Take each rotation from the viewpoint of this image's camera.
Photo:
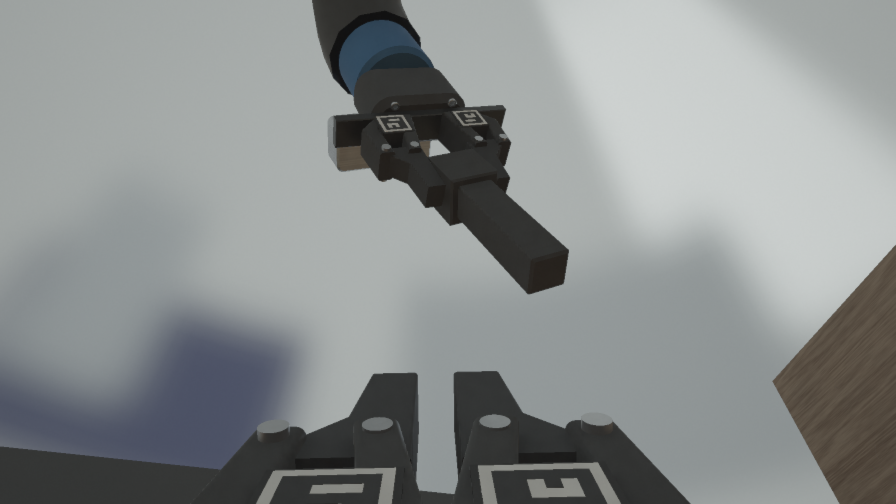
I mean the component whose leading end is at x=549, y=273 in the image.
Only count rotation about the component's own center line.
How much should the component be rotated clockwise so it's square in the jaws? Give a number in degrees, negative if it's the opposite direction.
+5
